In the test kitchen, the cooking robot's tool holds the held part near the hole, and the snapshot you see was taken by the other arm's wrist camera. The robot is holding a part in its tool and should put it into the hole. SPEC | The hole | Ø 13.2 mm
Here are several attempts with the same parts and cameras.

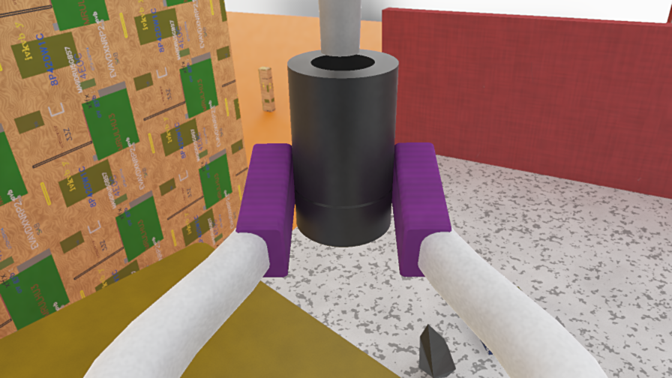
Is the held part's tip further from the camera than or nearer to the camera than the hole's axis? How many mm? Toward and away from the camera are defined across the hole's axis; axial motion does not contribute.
3 mm further
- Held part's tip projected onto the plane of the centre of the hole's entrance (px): (340, 58)
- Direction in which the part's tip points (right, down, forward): [0.01, 0.87, 0.49]

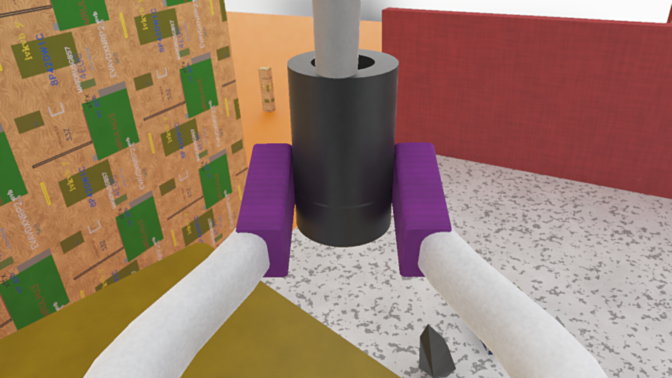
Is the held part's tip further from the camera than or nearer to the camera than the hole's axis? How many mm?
8 mm nearer
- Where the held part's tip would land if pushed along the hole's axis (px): (336, 72)
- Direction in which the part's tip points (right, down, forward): [0.00, 0.83, 0.56]

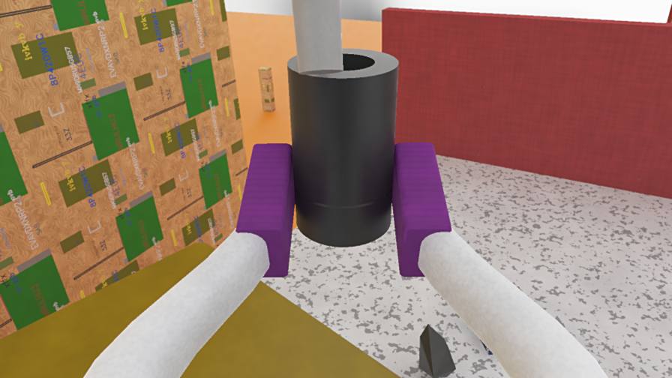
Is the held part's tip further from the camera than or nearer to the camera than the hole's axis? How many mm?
13 mm nearer
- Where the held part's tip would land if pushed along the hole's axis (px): (321, 81)
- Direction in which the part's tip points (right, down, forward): [0.06, 0.99, 0.14]

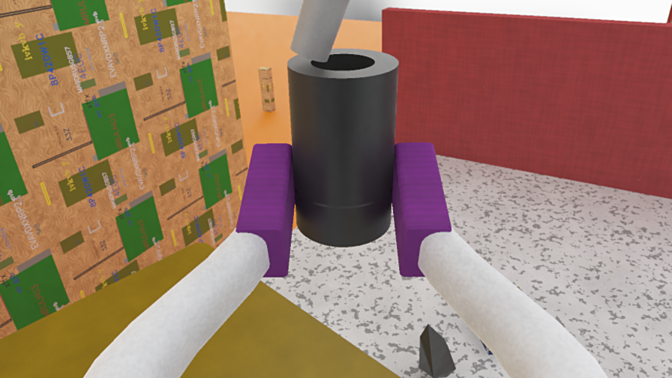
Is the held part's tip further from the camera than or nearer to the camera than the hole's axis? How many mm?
1 mm further
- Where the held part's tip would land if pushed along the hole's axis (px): (309, 61)
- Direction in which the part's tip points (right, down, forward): [-0.34, 0.83, 0.44]

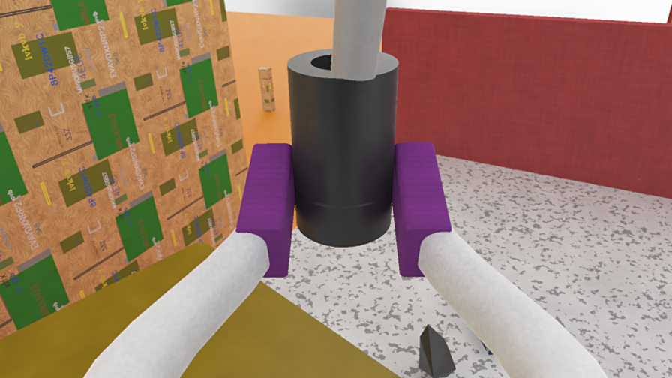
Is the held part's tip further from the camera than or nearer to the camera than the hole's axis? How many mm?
14 mm nearer
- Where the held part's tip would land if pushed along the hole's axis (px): (353, 82)
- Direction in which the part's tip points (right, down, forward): [-0.09, 0.87, 0.48]

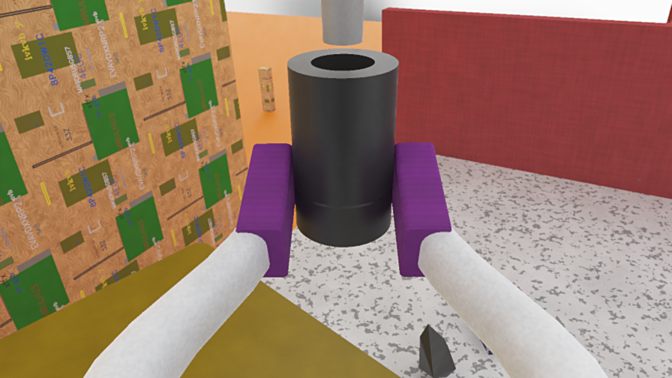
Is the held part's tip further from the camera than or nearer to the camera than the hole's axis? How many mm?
0 mm
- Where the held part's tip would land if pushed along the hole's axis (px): (342, 61)
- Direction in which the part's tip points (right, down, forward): [0.01, 0.87, 0.49]

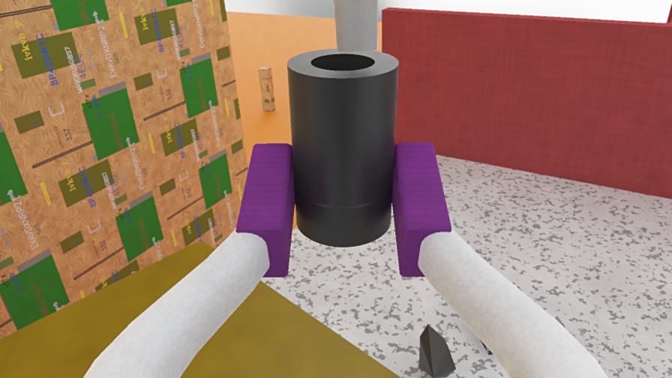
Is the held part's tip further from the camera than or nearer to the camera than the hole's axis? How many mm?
3 mm nearer
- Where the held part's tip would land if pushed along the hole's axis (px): (357, 65)
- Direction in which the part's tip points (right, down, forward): [0.05, 0.95, 0.31]

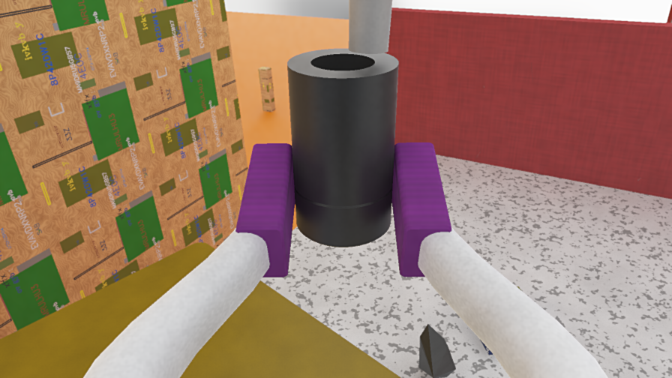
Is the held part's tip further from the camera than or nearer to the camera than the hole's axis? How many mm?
1 mm further
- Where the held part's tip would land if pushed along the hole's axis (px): (368, 60)
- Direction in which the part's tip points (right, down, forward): [-0.02, 0.90, 0.44]
